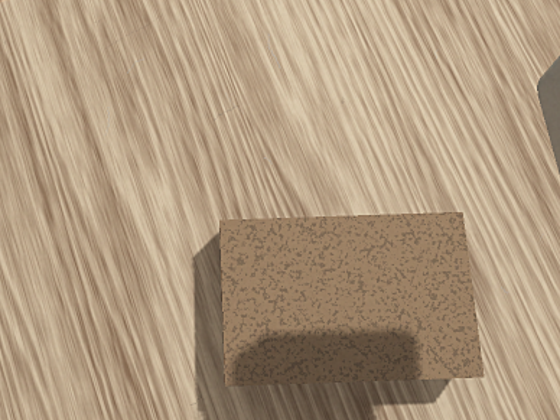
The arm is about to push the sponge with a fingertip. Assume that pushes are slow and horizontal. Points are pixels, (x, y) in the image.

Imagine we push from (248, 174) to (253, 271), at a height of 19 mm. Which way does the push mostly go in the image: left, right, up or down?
down

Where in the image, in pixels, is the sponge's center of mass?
(340, 298)

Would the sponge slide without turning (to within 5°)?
No
